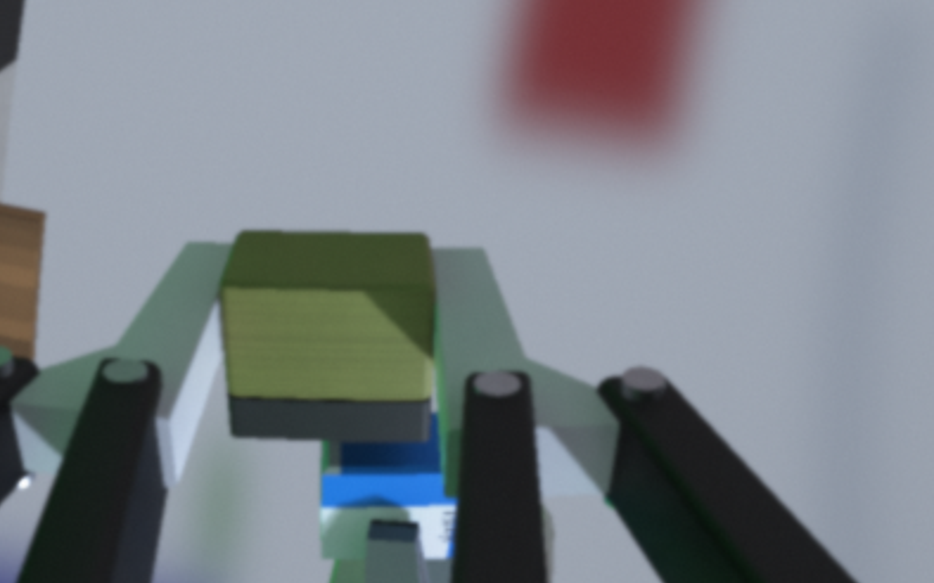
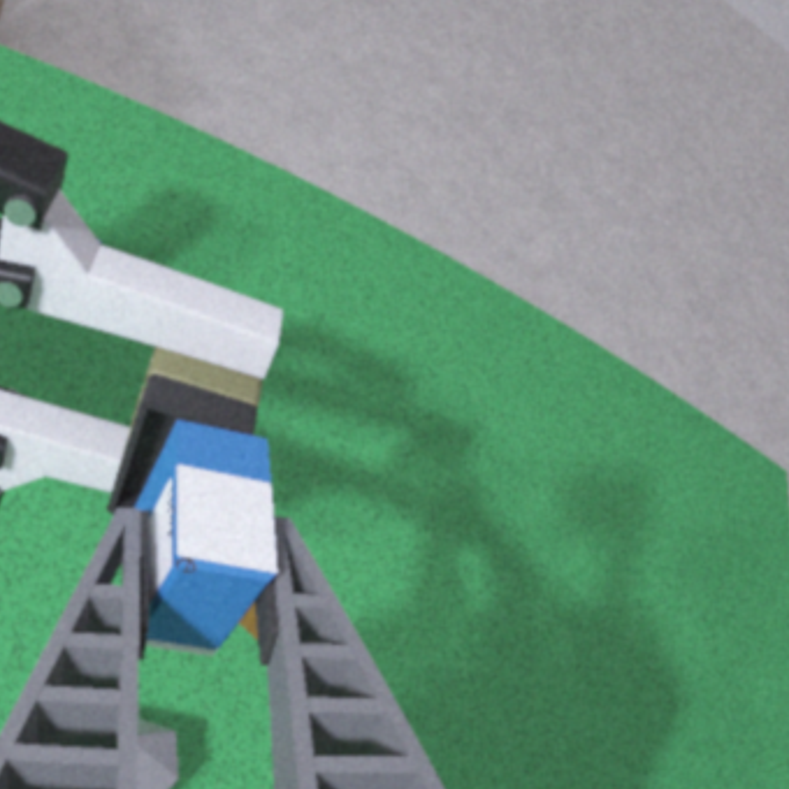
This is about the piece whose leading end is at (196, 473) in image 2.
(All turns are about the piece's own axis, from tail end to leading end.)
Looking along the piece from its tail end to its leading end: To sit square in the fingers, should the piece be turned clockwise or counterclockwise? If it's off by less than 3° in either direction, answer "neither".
counterclockwise
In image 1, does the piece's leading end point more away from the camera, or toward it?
toward
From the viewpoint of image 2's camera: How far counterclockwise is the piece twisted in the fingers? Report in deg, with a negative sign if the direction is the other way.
-12.6
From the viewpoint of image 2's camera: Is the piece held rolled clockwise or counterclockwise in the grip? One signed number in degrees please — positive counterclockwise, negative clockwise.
-12.6
